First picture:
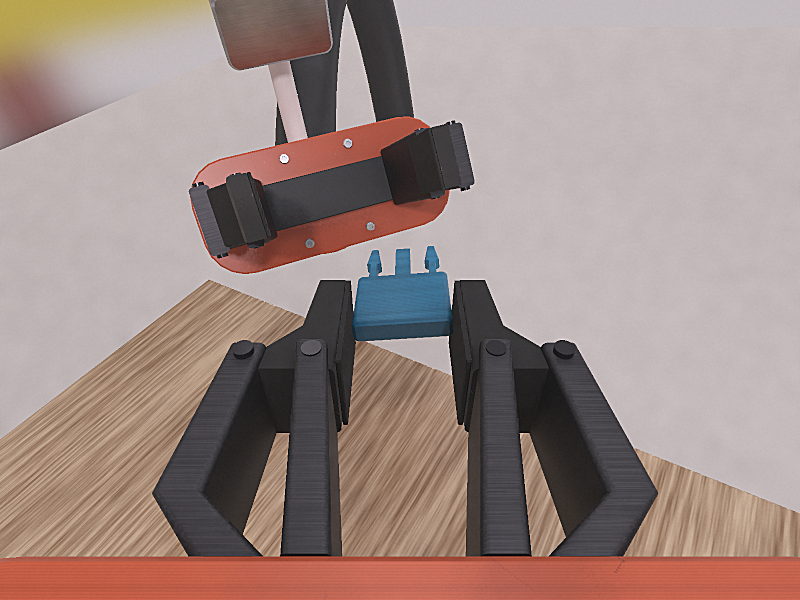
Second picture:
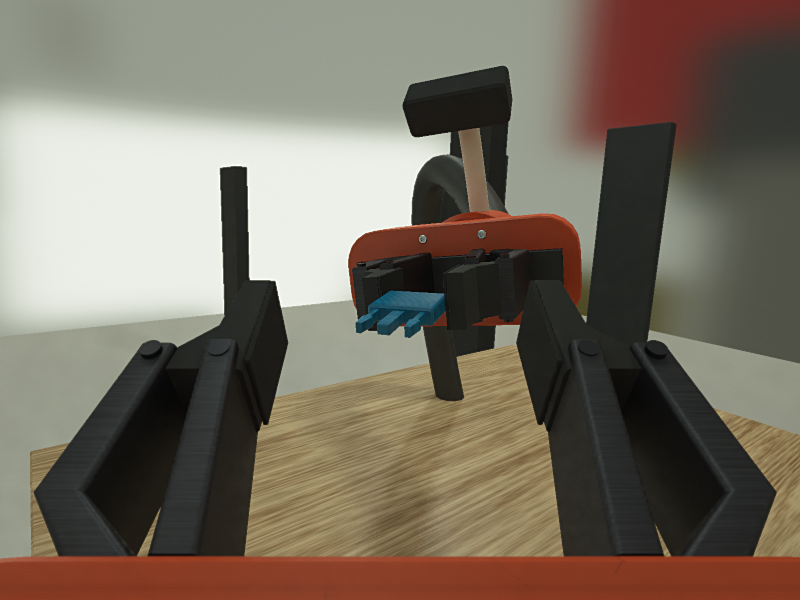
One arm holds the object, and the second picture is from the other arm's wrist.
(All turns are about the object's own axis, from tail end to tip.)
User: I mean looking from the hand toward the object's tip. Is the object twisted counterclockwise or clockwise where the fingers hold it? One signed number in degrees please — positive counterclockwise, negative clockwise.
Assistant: 5
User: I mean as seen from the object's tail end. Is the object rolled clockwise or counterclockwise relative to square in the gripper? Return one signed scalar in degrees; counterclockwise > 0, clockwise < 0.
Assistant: 5
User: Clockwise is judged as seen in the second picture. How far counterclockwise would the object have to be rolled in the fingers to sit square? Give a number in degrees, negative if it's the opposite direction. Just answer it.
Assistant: 5
